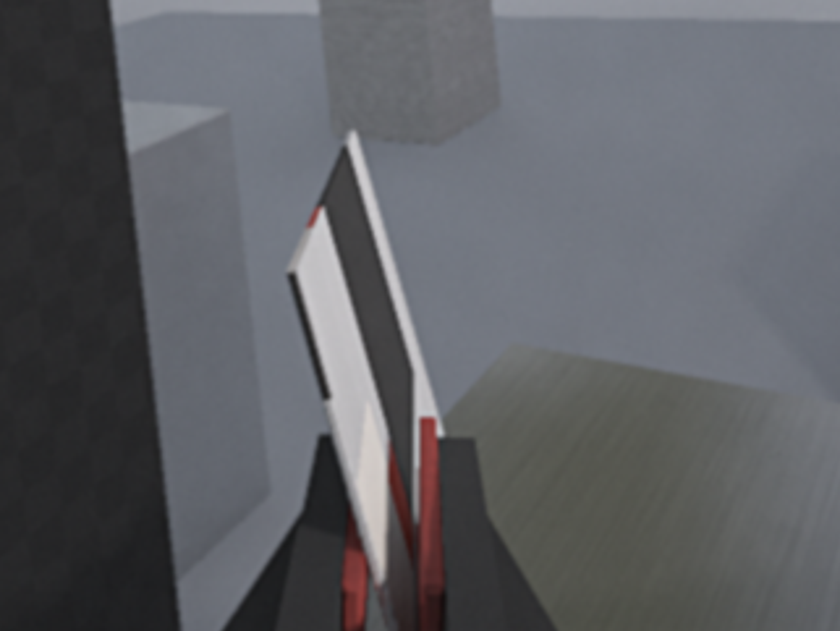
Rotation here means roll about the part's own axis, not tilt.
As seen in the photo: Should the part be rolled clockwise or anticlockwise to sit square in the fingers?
Clockwise
